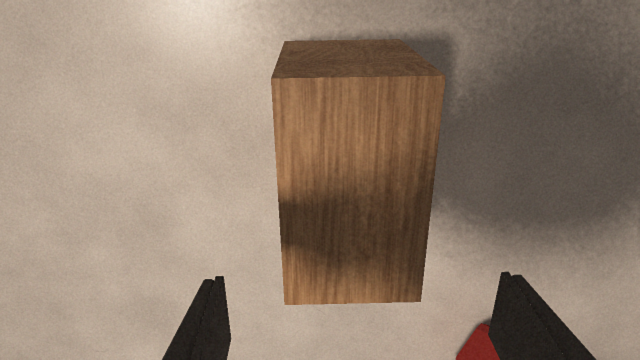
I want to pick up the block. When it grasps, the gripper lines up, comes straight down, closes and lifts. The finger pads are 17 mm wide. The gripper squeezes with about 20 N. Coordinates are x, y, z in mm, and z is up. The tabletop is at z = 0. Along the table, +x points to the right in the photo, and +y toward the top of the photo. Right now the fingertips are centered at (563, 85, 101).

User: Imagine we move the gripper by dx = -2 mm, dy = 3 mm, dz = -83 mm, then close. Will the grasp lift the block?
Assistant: Yes

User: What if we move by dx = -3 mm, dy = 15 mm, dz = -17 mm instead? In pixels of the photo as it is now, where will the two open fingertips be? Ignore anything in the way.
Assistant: (223, 207) and (466, 204)

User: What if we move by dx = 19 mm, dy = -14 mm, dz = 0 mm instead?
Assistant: (317, 355) and (565, 351)
